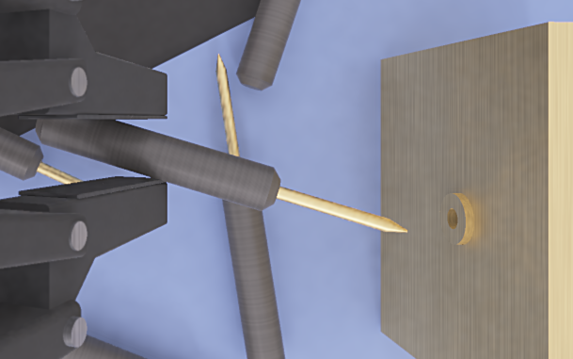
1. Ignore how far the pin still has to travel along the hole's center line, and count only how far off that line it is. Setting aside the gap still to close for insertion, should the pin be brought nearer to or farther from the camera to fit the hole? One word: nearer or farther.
nearer

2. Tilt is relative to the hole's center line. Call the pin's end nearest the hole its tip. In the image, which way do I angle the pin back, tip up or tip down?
Tip up

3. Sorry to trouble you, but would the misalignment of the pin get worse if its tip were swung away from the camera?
No

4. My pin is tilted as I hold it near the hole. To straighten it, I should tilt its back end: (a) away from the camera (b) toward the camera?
b

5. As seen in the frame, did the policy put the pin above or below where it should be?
Below

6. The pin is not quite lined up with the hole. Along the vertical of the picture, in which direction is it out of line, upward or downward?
Downward

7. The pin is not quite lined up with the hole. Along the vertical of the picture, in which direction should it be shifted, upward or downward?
Upward
